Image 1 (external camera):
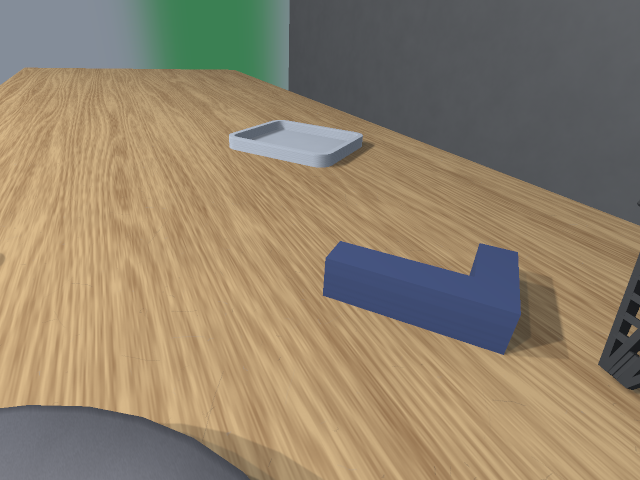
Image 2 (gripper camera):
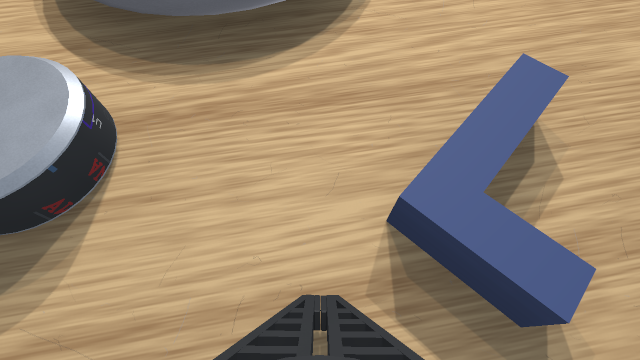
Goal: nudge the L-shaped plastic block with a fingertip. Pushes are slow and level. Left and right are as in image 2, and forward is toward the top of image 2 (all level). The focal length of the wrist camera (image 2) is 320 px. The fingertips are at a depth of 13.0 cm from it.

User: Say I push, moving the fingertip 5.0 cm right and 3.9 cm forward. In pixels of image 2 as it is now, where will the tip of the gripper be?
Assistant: (427, 213)

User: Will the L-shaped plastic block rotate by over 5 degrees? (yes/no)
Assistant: no
